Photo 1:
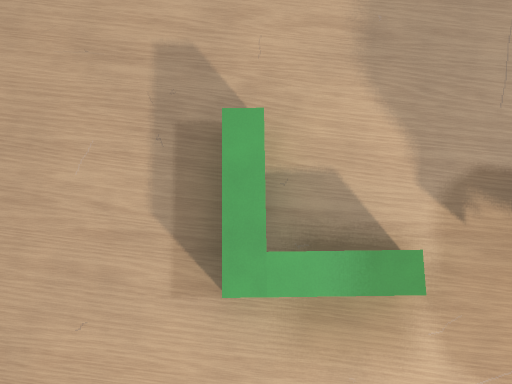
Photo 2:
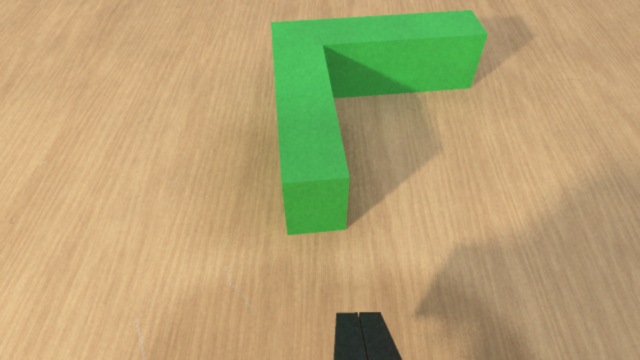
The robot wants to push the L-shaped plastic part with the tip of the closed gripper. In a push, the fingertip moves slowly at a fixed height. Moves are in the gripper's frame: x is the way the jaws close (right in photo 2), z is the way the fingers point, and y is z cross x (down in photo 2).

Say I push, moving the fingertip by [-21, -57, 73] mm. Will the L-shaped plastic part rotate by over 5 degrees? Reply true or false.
true

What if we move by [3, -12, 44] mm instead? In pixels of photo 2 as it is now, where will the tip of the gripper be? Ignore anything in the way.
[353, 238]

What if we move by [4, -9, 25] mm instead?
[364, 268]

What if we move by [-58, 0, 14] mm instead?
[152, 319]
